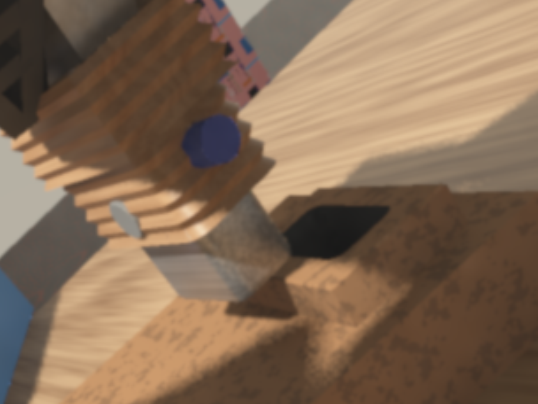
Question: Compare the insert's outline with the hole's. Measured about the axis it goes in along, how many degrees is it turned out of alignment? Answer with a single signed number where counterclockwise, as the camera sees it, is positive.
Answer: +6.6 degrees
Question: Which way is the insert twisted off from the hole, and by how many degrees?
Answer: Counterclockwise, 6.6°
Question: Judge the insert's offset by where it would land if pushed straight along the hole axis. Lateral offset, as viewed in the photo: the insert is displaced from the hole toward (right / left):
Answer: Left
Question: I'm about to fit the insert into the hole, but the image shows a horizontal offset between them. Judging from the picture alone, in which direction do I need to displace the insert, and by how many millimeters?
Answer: Right, 14 mm.
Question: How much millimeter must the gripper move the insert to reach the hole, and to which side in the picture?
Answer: 14 mm to the right
